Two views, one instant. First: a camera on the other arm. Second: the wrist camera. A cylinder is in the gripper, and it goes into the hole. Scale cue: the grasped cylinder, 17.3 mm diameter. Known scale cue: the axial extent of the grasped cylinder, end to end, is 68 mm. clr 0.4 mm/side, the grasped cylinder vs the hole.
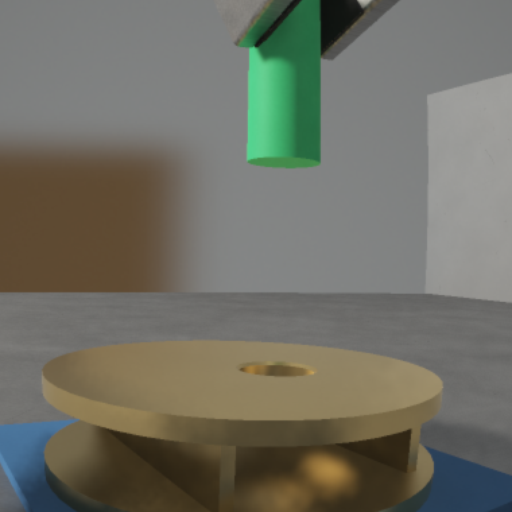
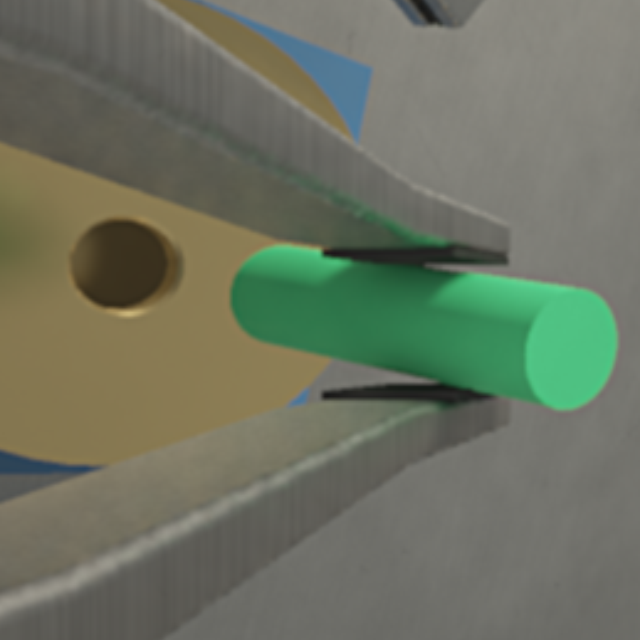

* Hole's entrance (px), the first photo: (276, 368)
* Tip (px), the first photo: (283, 162)
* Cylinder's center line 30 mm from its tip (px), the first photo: (284, 43)
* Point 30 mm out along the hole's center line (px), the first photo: (281, 242)
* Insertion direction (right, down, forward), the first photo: [-0.03, 1.00, 0.09]
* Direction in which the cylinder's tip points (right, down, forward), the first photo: [-0.03, 1.00, 0.09]
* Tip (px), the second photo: (282, 295)
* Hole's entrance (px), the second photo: (128, 266)
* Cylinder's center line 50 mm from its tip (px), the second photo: (486, 333)
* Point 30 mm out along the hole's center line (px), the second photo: (218, 282)
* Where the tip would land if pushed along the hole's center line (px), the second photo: (128, 266)
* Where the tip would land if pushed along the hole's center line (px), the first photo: (277, 368)

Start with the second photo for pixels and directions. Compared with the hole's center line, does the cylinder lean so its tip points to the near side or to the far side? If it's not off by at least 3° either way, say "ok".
ok
